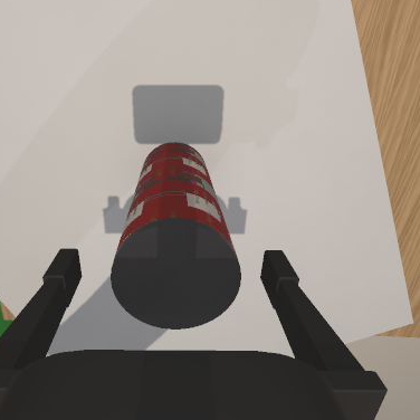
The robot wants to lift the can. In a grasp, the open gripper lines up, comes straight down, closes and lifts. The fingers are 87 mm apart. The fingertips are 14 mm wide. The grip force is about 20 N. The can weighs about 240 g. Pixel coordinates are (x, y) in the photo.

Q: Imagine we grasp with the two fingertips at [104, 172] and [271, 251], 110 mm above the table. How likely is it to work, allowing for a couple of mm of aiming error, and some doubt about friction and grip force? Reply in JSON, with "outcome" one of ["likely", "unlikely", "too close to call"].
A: {"outcome": "too close to call"}
